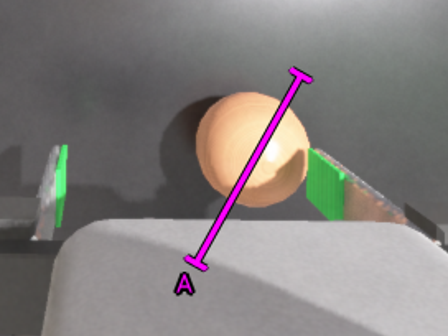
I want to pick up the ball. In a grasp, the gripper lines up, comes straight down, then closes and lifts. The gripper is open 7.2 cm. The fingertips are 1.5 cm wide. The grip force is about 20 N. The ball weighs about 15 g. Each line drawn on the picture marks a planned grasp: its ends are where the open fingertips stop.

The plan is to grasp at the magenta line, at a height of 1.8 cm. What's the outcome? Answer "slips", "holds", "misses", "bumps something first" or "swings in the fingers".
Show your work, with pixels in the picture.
Open fingertips: [196, 263] and [300, 75]
Way in: clear.
The fingers overlap it by 1.9 cm from their tips.
Width at the pads: 3.6 cm
Once gripped, the pads press on it head-on.
Weight: about 15 g
Center of mass: [251, 147], 0.3 cm horizontally from the middle of where it's gripped
The pads can hold that.
Answer: holds
